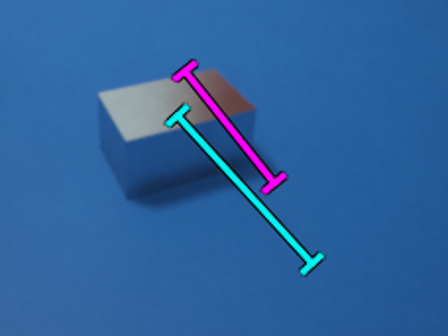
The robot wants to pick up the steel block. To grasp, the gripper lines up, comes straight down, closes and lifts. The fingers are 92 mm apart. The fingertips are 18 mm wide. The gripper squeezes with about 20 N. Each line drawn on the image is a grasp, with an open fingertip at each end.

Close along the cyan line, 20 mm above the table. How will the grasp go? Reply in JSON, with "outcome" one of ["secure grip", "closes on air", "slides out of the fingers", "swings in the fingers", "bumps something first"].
{"outcome": "bumps something first"}
